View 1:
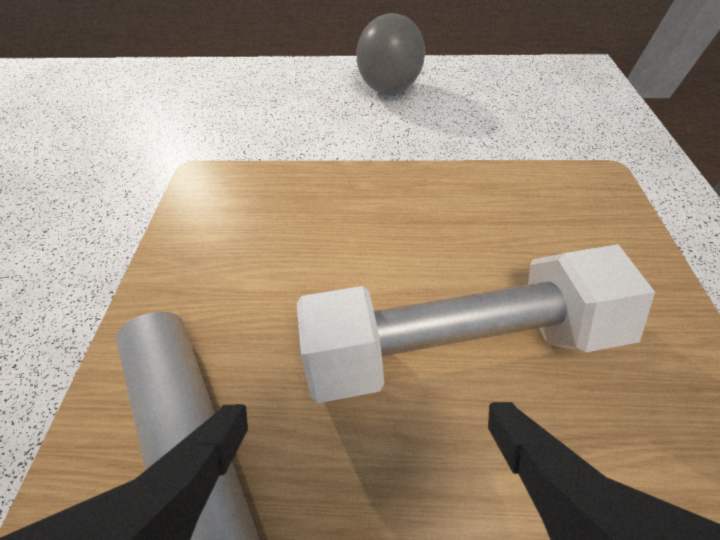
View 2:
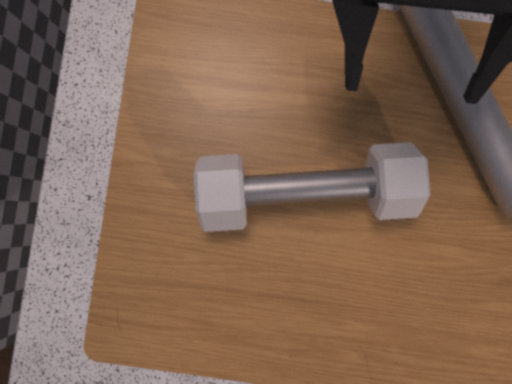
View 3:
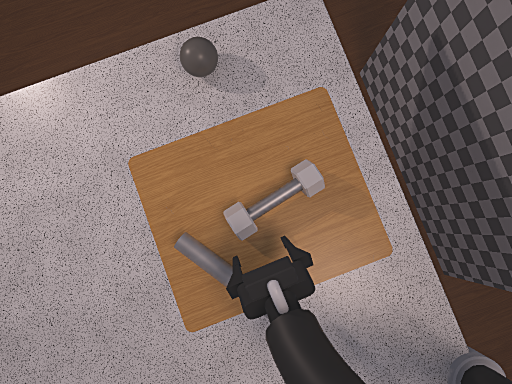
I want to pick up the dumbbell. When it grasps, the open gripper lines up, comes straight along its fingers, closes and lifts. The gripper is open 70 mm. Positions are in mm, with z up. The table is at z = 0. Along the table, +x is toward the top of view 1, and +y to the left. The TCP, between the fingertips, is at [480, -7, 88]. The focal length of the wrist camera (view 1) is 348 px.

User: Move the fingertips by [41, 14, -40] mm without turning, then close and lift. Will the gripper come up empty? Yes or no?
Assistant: Yes

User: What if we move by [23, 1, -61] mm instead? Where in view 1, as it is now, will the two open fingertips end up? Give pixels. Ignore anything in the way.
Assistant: [290, 392] and [438, 391]

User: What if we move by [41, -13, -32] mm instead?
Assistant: [315, 332] and [477, 331]

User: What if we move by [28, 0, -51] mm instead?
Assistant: [290, 375] and [443, 374]

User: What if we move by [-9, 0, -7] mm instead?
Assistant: [249, 455] and [488, 454]
